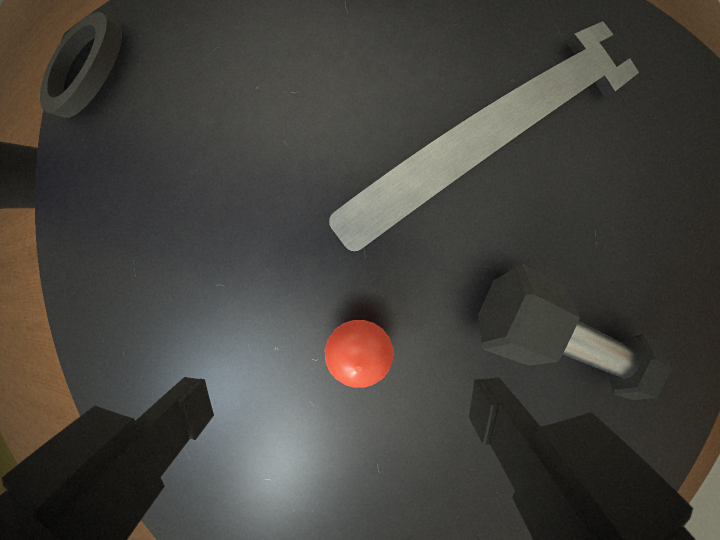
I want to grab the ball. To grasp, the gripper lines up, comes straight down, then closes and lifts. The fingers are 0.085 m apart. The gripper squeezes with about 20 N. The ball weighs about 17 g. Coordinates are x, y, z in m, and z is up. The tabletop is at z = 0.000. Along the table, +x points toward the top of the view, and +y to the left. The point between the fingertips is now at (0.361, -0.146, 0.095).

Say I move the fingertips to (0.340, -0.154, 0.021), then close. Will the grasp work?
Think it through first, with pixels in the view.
Open fingertips: (286, 363) and (436, 360)
Their height above the table: 0.021 m
Way in: clear.
The fingers overlap it by 0.017 m from their tips.
Width at the pads: 0.037 m
Once gripped, the pads press on it about 10° from head-on.
Weight: about 17 g
Center of mass: (359, 353), 0.005 m horizontally from the middle of where it's gripped
The pads can hold that.
Answer: Yes.

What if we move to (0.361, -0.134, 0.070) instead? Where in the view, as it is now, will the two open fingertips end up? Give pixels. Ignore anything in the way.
(212, 363) and (420, 366)

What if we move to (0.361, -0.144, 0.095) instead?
(204, 396) and (463, 399)

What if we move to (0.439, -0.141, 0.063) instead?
(222, 173) and (440, 162)
